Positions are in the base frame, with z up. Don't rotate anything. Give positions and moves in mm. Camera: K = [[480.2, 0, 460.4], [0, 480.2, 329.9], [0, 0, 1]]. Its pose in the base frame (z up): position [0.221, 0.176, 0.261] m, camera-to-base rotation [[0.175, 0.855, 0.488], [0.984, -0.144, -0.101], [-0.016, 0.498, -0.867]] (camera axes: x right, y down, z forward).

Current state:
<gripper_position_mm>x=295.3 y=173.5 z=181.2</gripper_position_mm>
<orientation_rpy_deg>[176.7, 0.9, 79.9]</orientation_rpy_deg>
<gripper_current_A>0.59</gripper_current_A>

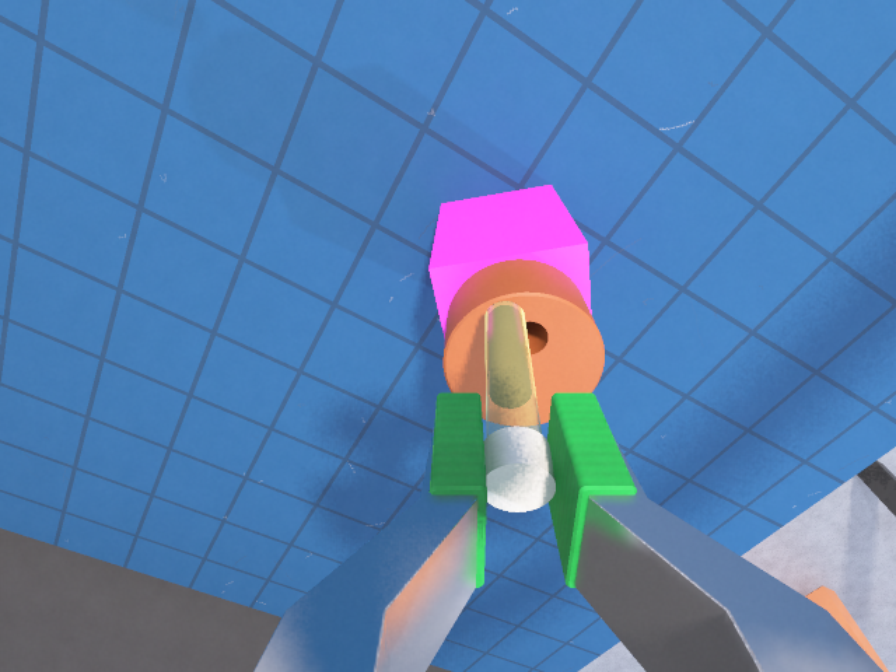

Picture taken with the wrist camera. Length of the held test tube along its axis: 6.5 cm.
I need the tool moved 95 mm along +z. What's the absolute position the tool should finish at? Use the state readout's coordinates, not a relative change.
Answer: x=295.3 y=173.5 z=276.2
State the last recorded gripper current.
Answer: 0.59 A
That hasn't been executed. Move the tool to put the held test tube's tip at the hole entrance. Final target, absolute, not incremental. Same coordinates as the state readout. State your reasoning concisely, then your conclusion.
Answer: Now at x=295.3 y=173.5 z=181.2
Move by x=14.6 y=6.9 z=-8.8
x: 295.3 + 14.6 = 309.9
y: 173.5 + 6.9 = 180.4
z: 181.2 - 8.8 = 172.4
So: x=309.9 y=180.4 z=172.4
